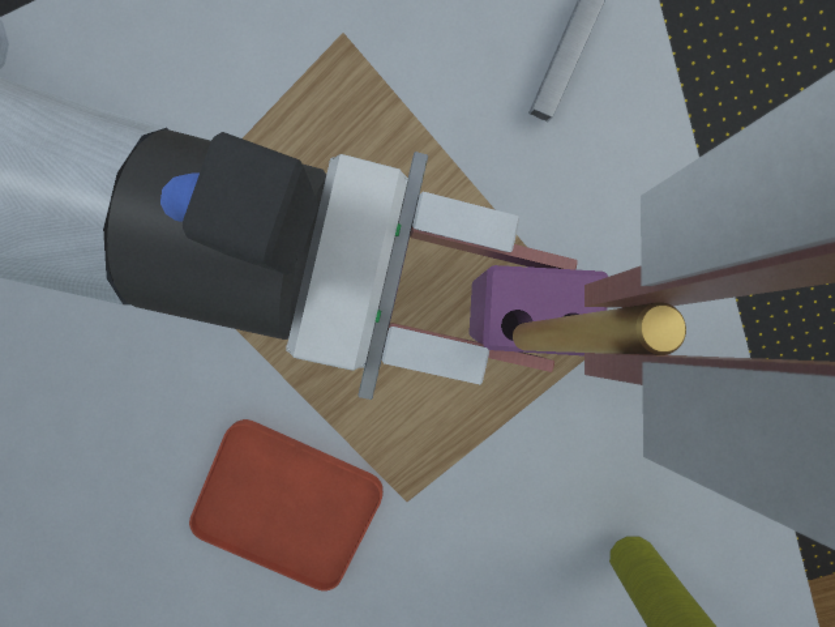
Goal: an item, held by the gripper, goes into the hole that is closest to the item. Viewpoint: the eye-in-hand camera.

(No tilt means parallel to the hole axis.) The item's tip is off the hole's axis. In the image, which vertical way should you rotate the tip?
Up
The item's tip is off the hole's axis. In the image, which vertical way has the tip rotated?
Down
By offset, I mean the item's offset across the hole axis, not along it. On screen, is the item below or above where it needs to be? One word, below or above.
below
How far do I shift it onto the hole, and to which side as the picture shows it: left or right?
1.3 mm to the left
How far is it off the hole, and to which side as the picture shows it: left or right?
1.3 mm to the right
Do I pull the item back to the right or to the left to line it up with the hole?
left
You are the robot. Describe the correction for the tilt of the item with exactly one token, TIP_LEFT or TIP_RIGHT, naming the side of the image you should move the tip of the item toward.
TIP_RIGHT
